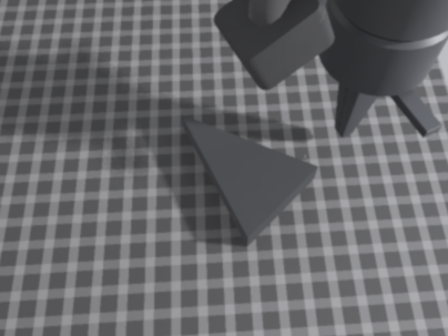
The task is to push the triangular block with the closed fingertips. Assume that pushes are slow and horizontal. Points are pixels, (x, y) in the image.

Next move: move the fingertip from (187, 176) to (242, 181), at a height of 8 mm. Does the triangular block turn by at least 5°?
No.
